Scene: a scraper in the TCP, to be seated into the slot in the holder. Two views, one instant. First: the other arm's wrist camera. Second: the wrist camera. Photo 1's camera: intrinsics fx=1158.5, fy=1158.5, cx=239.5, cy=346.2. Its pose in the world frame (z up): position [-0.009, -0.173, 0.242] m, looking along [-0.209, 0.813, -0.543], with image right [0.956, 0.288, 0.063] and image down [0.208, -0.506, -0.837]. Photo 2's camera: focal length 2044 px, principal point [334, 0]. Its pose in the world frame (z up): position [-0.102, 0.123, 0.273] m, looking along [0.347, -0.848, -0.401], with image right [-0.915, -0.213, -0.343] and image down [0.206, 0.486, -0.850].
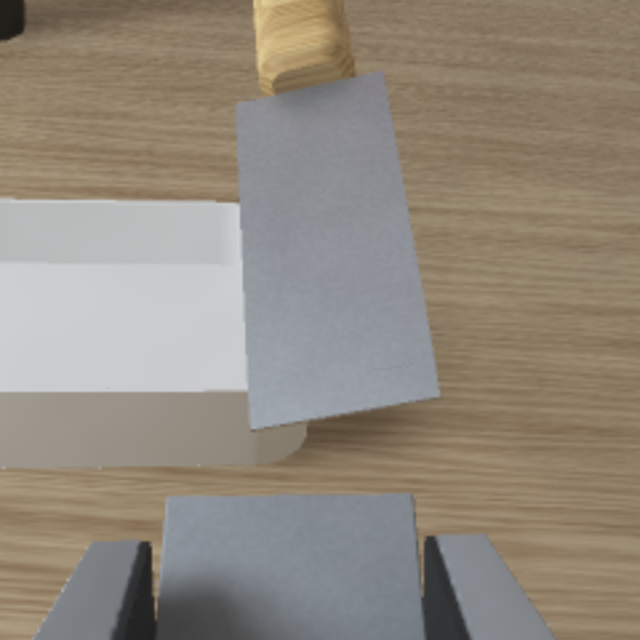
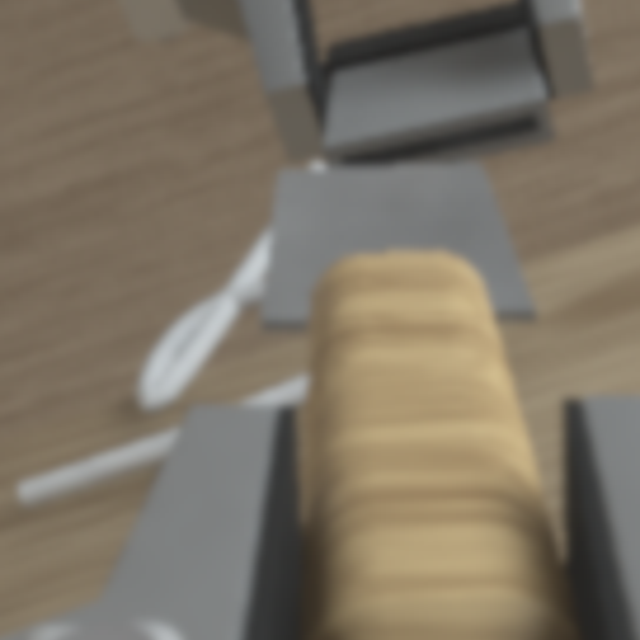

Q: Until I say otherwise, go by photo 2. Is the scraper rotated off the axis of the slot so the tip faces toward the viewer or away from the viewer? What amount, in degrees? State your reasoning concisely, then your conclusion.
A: If it were straight, the scraper would be seen about 16° from end-on
It's seen about 12° from end-on
Its tail end leans 16 - 12 = 4° toward the viewer, so its tip points away from the viewer
=> away, 4 degrees

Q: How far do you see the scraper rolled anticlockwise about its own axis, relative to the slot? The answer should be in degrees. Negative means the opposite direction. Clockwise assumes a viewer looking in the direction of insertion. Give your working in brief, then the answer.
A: Across its tip, its midline runs from [279, 172] to [480, 164]
Matched to the slot, that would run from [282, 191] to [478, 145]
So it's rolled about 11° clockwise
=> -11

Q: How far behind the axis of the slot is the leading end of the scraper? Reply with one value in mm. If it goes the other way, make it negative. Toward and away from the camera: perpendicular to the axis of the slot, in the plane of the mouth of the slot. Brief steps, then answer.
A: Photo 2: tip at [380, 168], slot at [438, 144]
Photo 1: tip at [344, 414], slot at [289, 509]
Let g be the gap along the axis, d the offset away from photo 2's camera, and s the offset to the right in photo 2
s ≈ -6.8 mm
In photo 2 it looks 2.3 mm out along the axis: 0.27 g + 0.96 d + 0.05 s = 2.3
In photo 1 it looks 11.0 mm out along the axis: 0.81 g - 0.57 d - 0.14 s = 11.0
Solving: g = 12.0 mm, d = -0.6 mm
=> -0.6

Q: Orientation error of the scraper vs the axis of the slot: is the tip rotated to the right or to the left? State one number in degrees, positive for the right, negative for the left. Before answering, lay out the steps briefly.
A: Tip at [380, 168]
50 mm back along its center line: [394, 286]
If it were straight, that would be at [374, 328]
The difference has a component of 20.9 px to the right
At about 11.38 px/mm, that's 20.9 / 11.38 = 1.8 mm
Its tail end leans asin(1.8 / 50) = 2° that way, so its tip points to the left
=> -2

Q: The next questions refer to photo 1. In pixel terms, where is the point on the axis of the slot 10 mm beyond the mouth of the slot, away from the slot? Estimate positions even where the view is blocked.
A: [289, 439]

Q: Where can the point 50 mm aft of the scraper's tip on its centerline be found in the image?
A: [314, 136]

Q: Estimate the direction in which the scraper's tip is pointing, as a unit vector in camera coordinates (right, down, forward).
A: [0.03, 0.77, -0.64]

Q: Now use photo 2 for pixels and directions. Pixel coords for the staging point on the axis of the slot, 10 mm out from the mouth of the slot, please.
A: [440, 168]

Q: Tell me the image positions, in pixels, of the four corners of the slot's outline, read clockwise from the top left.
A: [337, 157], [536, 113], [540, 131], [342, 175]

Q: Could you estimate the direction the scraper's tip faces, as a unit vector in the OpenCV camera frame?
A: [0.00, -0.13, 0.99]

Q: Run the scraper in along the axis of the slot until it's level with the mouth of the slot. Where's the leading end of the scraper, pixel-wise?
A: [381, 139]

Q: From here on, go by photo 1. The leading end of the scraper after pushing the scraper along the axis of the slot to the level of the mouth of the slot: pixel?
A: [348, 497]

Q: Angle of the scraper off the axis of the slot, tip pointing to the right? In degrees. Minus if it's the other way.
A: 3

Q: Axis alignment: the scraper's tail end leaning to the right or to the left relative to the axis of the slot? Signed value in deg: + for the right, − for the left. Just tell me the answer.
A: -3

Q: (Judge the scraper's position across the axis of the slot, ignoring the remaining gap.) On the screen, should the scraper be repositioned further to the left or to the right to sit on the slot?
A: It should be repositioned further to the left.

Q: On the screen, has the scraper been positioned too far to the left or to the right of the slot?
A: It has been positioned too far to the right.
